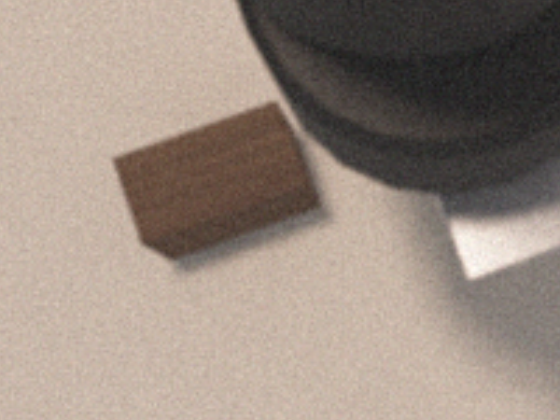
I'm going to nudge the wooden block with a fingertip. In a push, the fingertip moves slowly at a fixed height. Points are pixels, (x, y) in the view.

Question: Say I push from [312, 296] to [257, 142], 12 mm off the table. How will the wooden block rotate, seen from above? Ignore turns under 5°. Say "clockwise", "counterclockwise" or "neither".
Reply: counterclockwise
